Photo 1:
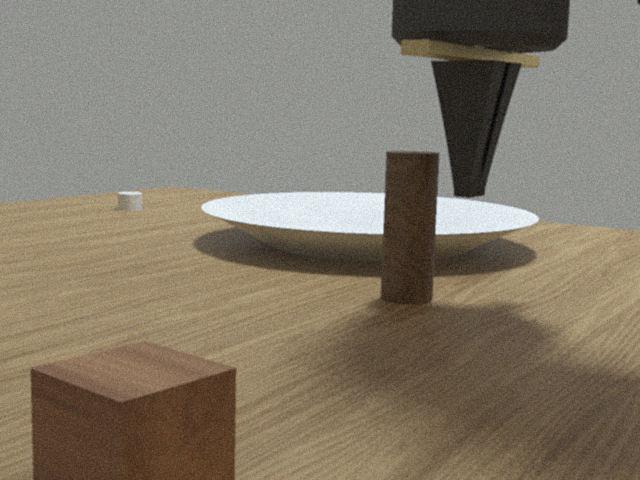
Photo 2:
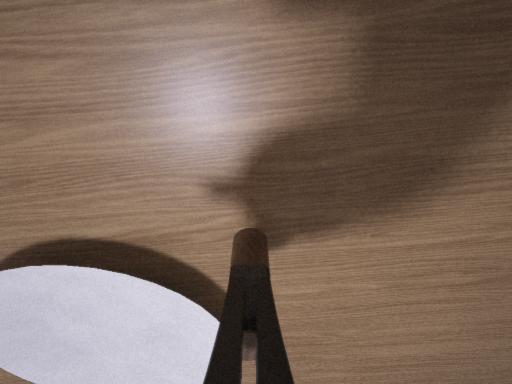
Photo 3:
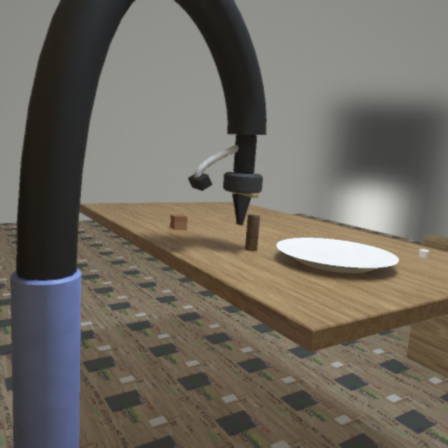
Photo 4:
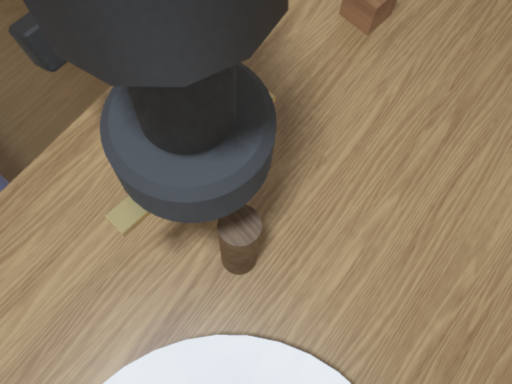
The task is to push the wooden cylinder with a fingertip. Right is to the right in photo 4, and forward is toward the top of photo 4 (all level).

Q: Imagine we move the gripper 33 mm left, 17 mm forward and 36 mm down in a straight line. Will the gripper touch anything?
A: No
